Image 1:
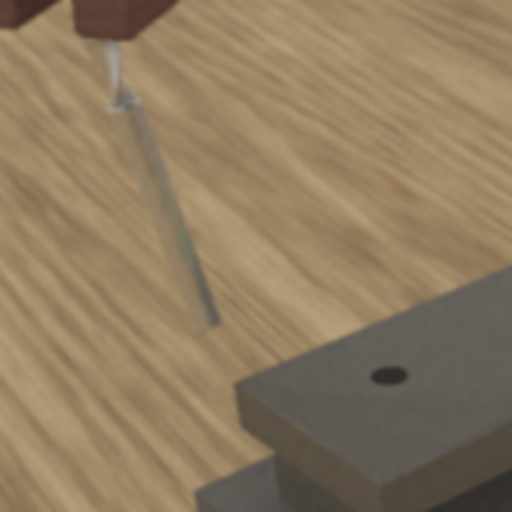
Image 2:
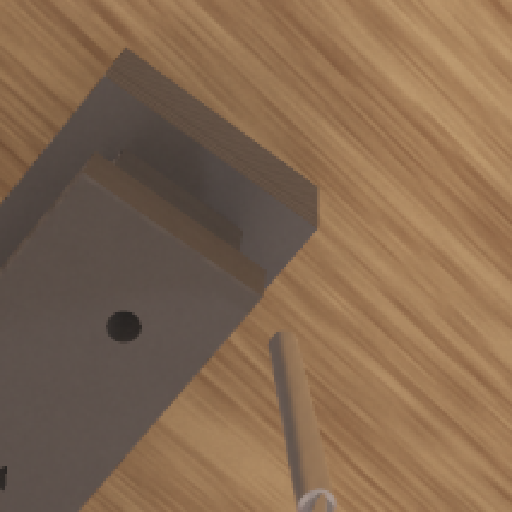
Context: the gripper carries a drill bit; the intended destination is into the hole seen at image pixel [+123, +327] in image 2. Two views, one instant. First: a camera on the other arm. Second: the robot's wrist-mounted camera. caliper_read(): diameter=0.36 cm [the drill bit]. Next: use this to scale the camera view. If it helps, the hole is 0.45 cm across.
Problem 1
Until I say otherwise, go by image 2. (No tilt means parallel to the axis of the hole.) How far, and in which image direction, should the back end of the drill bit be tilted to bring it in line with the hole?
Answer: 7° to the left

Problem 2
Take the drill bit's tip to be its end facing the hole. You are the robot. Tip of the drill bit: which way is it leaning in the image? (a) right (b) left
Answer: b

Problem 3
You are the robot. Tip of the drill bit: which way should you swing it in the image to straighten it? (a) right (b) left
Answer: a

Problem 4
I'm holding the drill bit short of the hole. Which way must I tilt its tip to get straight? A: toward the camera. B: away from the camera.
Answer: A

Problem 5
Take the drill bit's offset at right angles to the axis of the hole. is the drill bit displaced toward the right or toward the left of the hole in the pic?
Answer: toward the right

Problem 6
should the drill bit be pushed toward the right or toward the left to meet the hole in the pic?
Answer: toward the left

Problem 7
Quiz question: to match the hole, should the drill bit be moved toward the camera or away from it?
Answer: Away from it

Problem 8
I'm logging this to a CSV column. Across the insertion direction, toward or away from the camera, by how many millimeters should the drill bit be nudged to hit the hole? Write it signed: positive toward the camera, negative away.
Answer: -5.8

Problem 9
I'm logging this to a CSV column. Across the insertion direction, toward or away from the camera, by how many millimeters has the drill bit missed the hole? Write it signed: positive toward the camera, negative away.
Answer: 5.8
